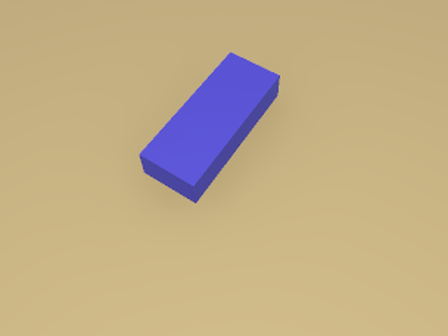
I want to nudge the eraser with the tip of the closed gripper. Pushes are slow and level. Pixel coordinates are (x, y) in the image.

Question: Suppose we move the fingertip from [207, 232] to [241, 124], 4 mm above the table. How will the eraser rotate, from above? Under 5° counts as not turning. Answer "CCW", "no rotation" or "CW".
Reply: no rotation
